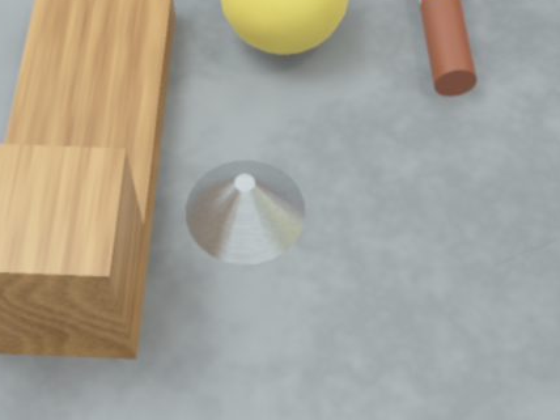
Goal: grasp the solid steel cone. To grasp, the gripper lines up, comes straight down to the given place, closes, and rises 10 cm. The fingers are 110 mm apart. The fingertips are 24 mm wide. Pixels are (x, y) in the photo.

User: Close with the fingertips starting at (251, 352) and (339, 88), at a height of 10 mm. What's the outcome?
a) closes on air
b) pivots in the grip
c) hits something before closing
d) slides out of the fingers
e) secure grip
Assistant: d
